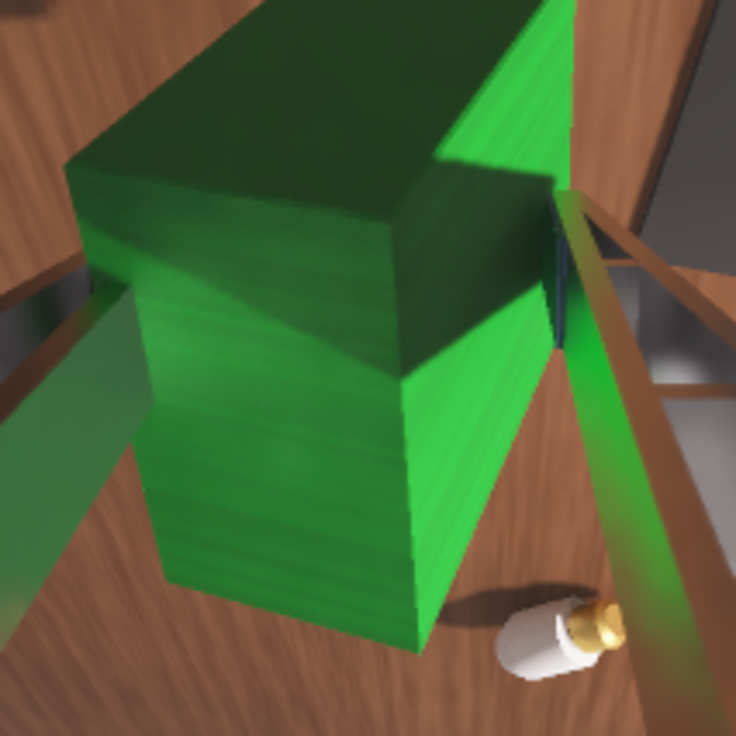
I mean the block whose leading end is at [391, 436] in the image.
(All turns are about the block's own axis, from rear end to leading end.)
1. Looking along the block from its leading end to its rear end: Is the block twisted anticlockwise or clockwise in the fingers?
anticlockwise
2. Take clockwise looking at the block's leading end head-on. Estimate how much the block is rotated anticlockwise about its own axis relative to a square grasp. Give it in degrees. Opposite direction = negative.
+19.1
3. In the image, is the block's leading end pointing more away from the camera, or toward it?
away
